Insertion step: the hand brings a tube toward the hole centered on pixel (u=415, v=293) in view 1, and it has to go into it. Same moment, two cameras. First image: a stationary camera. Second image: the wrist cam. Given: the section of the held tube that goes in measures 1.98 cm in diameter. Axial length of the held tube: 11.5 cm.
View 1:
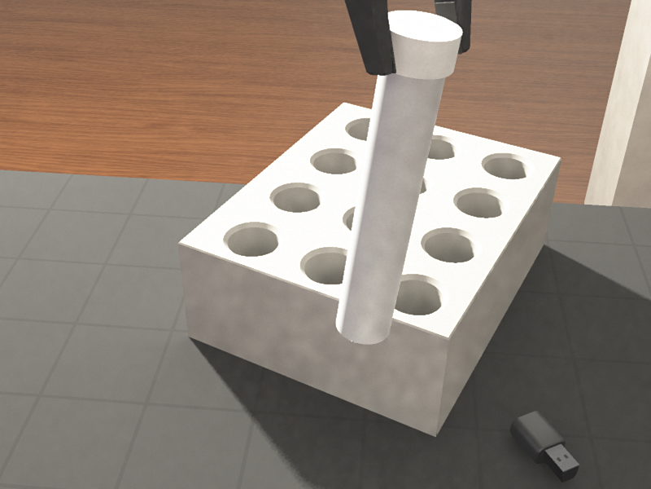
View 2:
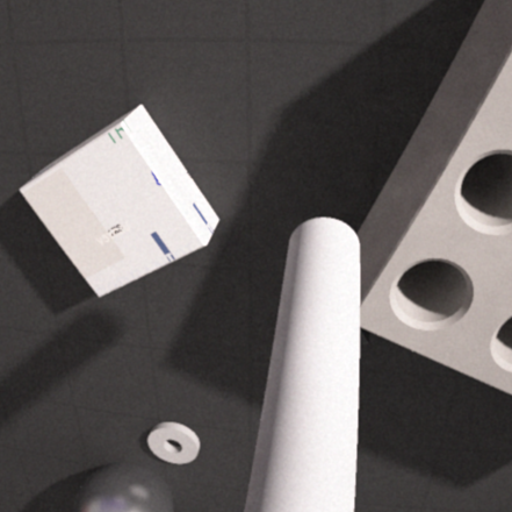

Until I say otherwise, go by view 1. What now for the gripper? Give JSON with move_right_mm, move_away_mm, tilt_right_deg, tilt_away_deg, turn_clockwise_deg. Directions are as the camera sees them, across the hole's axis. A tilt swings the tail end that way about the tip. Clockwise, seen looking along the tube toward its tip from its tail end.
{"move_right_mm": 19.3, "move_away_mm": 34.7, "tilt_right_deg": -6, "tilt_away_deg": -2, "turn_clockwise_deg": 0}
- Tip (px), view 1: (362,328)
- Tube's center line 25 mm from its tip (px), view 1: (373,273)
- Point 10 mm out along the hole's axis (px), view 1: (417,274)
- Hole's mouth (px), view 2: (431,295)
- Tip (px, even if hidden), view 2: (324,245)
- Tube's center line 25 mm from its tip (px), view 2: (320,303)
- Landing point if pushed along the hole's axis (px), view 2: (326,229)
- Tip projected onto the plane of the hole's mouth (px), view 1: (361,348)
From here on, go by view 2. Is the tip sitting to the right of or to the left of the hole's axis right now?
Left
